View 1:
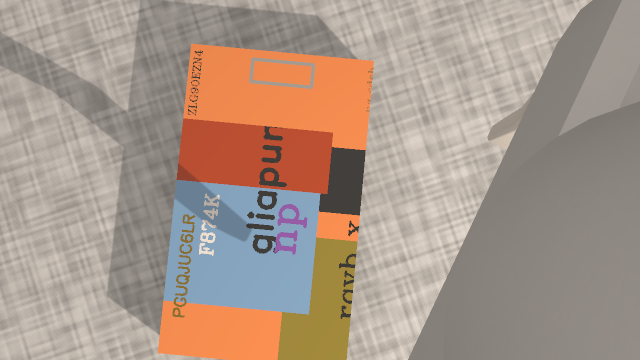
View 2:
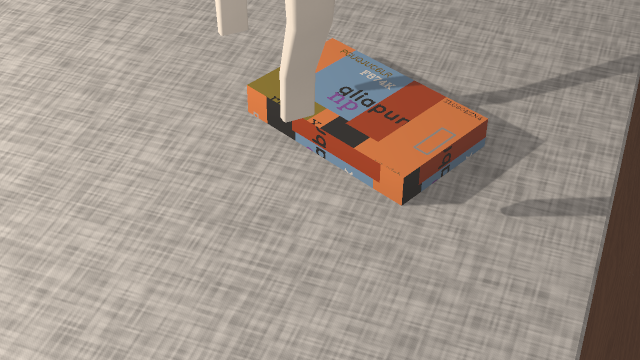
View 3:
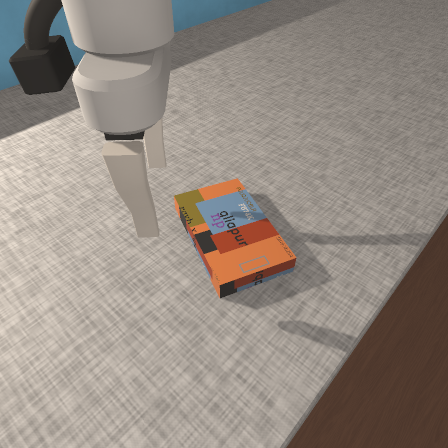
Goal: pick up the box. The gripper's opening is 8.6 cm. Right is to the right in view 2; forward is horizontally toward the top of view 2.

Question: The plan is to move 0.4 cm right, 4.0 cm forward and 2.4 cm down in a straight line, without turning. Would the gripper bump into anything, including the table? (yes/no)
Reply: no
